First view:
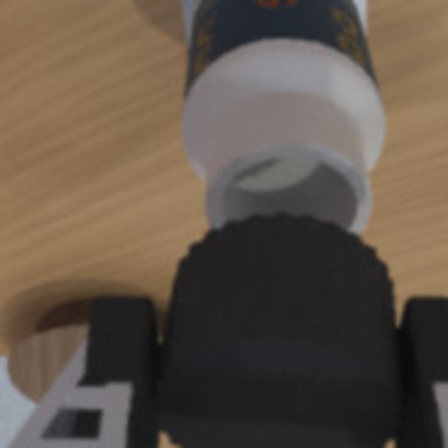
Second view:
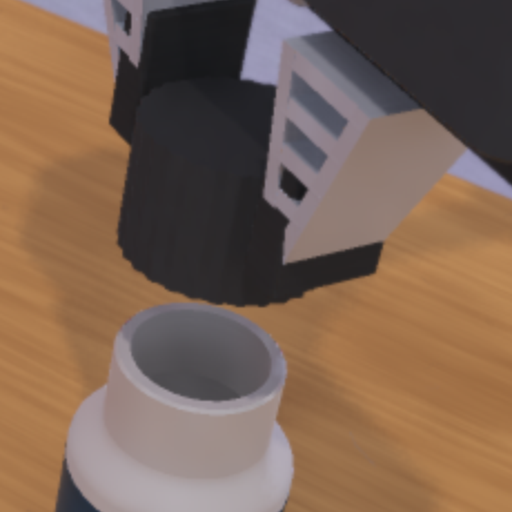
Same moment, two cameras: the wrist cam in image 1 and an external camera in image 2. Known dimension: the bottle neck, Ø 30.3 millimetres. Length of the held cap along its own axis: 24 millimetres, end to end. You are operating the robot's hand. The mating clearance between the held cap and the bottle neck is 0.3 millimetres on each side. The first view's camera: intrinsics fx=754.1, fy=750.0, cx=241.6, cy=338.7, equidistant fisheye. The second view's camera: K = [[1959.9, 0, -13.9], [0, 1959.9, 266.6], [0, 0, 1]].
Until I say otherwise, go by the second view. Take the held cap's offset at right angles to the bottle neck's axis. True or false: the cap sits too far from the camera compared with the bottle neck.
True
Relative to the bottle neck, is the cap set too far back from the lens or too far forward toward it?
Too far back from the lens, 2.0 mm.
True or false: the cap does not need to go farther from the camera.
True
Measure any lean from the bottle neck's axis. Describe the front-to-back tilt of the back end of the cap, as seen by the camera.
Leaning away from the camera
